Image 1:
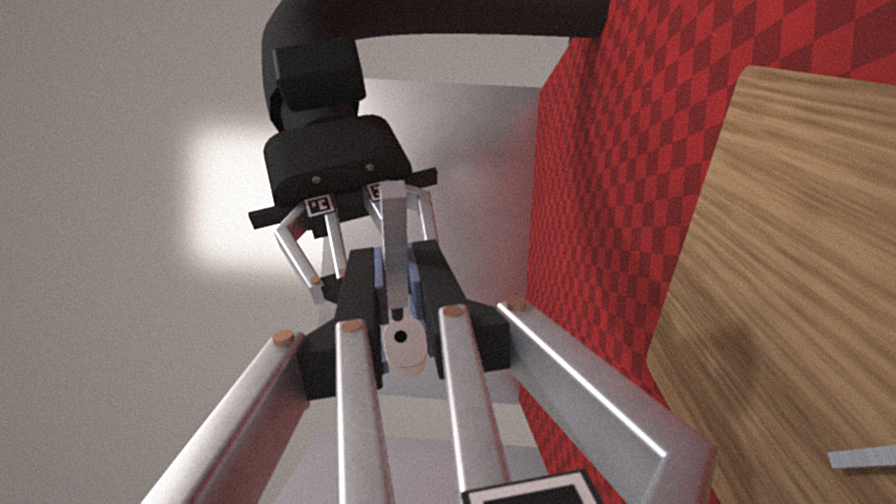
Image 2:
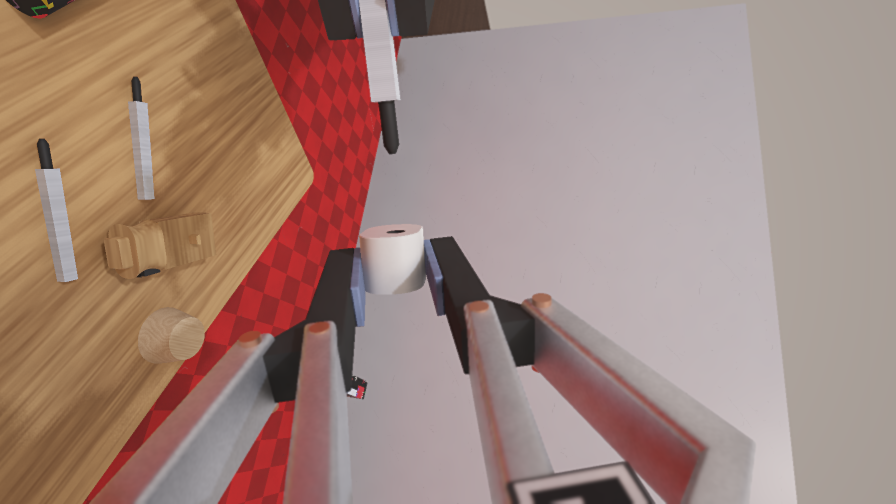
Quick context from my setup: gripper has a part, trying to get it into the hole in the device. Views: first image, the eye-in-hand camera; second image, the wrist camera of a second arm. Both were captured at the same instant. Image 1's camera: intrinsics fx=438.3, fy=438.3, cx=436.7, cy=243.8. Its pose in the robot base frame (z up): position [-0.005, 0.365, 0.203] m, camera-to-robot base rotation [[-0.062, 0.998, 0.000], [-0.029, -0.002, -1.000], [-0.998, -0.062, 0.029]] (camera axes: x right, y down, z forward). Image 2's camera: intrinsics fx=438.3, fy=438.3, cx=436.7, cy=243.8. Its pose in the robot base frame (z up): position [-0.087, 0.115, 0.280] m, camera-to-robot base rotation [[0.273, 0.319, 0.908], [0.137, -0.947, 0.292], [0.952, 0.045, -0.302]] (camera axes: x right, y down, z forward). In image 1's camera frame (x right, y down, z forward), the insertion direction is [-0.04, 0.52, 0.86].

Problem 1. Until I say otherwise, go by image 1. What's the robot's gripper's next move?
Swing the part's rear end 5° closer to the camera, pivoting on its tip. Shift the part 0.001 m right and 0.001 m farther from the camera. Then push it straight in.
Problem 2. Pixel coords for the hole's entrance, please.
(400, 336)
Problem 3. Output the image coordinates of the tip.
(397, 319)
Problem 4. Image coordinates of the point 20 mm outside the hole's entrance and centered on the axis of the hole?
(399, 321)
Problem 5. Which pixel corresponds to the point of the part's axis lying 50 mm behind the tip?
(395, 250)
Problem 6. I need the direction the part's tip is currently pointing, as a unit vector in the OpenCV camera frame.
[-0.06, 0.59, 0.80]
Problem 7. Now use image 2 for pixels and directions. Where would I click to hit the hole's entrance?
(395, 231)
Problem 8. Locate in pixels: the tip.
(392, 153)
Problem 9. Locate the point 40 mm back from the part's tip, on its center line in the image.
(375, 15)
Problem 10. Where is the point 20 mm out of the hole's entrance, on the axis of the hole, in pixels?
(390, 170)
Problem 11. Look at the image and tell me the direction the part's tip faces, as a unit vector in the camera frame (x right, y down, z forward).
[0.09, 0.95, 0.29]
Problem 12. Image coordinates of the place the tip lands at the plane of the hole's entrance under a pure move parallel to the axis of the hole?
(398, 231)
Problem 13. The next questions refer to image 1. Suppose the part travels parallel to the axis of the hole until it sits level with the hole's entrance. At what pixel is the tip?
(399, 338)
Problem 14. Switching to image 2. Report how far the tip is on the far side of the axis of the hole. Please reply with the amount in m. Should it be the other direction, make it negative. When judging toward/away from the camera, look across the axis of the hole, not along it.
0.001
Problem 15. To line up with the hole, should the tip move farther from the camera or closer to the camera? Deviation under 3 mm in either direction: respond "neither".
neither
